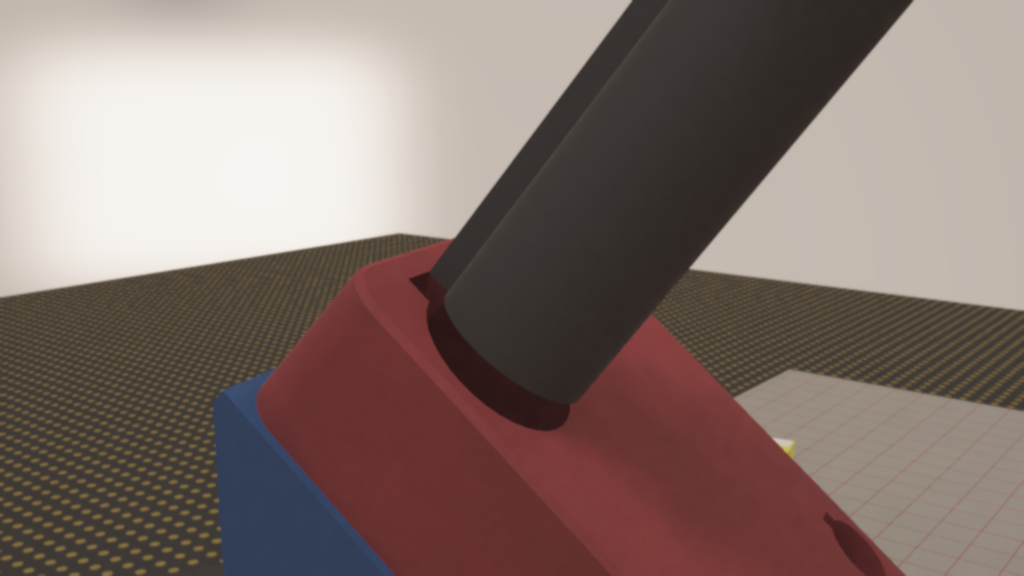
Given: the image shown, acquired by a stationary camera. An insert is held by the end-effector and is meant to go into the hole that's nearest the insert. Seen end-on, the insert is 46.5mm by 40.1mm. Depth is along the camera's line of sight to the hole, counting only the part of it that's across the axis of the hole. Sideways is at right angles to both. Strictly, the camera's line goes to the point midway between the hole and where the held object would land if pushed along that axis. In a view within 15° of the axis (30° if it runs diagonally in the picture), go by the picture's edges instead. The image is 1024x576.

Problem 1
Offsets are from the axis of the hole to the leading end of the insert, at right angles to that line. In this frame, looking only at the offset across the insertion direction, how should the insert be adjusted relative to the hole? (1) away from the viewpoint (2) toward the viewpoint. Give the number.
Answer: 2
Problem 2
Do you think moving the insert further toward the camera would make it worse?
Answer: No
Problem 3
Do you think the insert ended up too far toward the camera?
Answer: No
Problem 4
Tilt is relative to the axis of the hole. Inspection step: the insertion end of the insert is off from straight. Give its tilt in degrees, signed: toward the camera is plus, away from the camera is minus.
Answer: 7°
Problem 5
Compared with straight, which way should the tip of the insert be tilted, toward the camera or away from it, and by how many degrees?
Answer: Away from the camera, 7°
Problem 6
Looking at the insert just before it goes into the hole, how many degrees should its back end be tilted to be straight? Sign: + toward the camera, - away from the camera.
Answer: +7°
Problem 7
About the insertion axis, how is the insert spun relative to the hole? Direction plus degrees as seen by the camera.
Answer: CW 8°
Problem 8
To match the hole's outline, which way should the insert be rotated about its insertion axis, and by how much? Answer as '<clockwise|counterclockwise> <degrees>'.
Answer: counterclockwise 8
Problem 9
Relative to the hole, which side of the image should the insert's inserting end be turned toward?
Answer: Left
